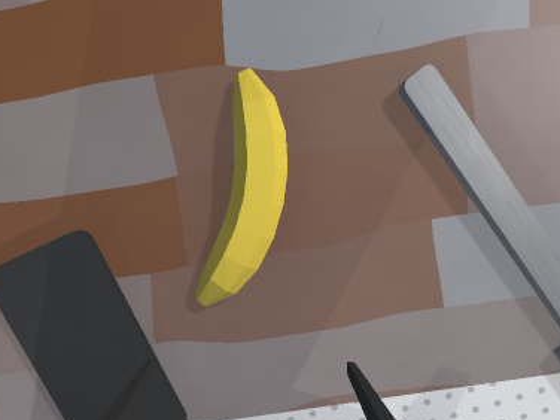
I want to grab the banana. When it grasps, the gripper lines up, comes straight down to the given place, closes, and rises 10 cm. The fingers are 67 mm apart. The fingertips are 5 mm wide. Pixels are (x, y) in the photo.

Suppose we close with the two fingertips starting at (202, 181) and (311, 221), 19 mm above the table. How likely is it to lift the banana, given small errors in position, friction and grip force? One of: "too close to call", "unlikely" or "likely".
too close to call
